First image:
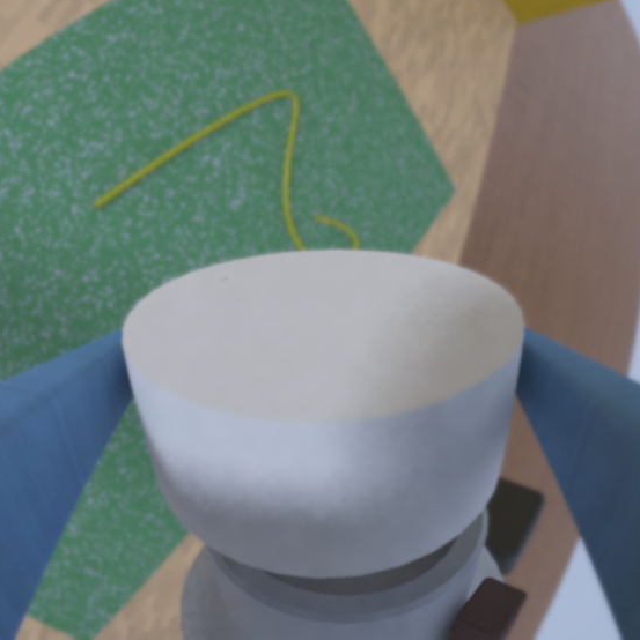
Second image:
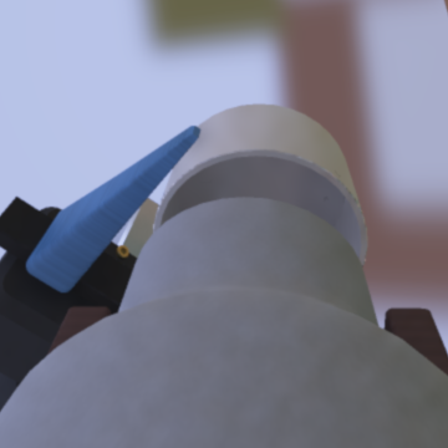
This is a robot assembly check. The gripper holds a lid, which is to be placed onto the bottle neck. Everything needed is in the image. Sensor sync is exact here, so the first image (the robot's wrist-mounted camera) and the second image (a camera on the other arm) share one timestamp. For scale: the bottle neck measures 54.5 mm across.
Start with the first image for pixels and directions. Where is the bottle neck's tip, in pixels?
[345, 501]
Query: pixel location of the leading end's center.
[327, 440]
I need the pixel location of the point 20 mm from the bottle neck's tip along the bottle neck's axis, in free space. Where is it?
[346, 421]
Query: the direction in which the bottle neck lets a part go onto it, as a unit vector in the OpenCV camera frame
[0.00, 0.98, 0.21]
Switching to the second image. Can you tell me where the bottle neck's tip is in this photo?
[248, 290]
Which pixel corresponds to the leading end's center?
[259, 244]
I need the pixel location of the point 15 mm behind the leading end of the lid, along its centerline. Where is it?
[260, 206]
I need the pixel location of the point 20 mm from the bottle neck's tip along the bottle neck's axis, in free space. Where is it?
[251, 226]
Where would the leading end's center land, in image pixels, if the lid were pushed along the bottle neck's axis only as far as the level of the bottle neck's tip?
[258, 298]
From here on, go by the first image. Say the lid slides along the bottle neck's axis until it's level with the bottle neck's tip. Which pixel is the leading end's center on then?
[328, 502]
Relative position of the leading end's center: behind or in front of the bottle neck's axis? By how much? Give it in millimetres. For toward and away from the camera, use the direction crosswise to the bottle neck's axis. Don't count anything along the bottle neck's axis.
0.2 mm in front
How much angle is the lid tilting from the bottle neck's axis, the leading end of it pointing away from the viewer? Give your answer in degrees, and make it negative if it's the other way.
+1
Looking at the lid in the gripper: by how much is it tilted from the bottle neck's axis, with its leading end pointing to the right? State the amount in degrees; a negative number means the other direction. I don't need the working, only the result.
+1
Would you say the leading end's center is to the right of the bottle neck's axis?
No
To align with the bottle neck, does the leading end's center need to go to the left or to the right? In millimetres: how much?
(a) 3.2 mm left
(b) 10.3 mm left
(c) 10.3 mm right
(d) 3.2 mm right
d
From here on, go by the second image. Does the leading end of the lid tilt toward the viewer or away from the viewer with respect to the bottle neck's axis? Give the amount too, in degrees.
1 deg toward
